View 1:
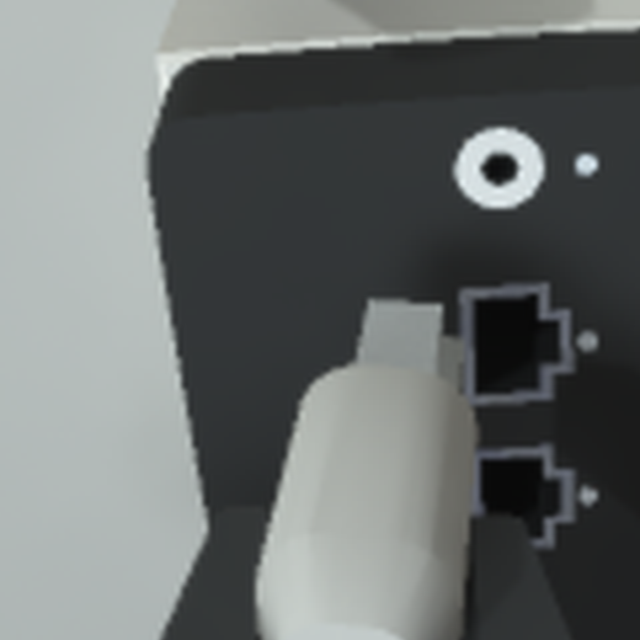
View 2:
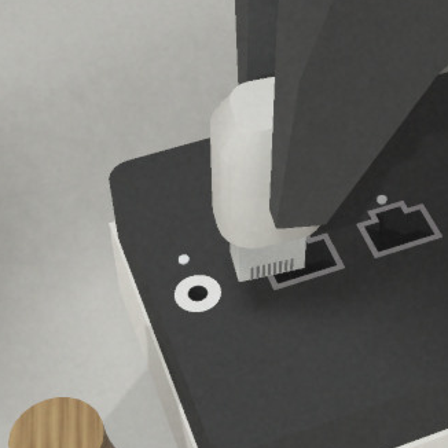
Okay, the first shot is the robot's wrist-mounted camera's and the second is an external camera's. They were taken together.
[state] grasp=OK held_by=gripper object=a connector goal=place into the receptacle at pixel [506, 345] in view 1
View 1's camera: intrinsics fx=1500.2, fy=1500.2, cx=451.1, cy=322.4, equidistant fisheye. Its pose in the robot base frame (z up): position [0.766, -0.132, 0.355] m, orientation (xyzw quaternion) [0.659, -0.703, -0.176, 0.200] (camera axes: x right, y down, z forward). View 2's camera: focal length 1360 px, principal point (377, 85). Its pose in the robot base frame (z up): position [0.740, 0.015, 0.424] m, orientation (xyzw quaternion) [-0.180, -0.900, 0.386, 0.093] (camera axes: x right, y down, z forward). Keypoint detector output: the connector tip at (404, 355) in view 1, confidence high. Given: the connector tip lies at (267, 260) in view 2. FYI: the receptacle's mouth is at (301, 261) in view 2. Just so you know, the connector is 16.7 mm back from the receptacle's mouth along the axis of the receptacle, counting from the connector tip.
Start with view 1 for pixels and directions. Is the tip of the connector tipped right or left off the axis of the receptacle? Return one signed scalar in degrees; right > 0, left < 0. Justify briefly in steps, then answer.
Tip at (404, 355)
30 mm back along its center line: (368, 569)
If it were straight, that would be at (413, 567)
The difference has a component of 45.5 px left
At about 13.29 px/mm, that's 45.5 / 13.29 = 3.4 mm
Its back end leans asin(3.4 / 30) = 7° that way, so its tip points right
Answer: 7
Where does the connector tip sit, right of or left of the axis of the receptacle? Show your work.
Tip at (404, 355), receptacle at (506, 345)
Gap along the axis ≈ 16.7 mm
Pushed straight in, it lands at (400, 267)
Its miss has a component of 97.9 px left
Scale that way ≈ 9.72 px/mm
Offset = 97.9 / 9.72 = 10.1 mm
Answer: Left
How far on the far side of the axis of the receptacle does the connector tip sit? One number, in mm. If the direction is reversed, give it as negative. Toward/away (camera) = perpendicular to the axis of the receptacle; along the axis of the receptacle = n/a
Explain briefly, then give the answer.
View 1: tip at (404, 355), receptacle at (506, 345)
View 2: tip at (267, 260), receptacle at (301, 261)
Let g be the gap along the axis, d the offset away from view 1's camera, and s the offset to the right in view 1
s ≈ -10.1 mm
In view 1 it looks -0.5 mm out along the axis: 0.53 g + 0.85 d + 0.05 s = -0.5
In view 2 it looks -5.9 mm across the axis (right is positive): 0.92 d - 0.38 s = -5.9
Solving: g = 17.0 mm, d = -10.6 mm
Answer: -10.6
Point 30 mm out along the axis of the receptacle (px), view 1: (534, 524)
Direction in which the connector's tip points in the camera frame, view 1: [0.06, -0.52, 0.85]
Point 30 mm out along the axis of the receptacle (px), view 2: (299, 151)
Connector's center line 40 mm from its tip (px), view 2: (270, 114)
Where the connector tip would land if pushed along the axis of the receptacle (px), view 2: (269, 318)
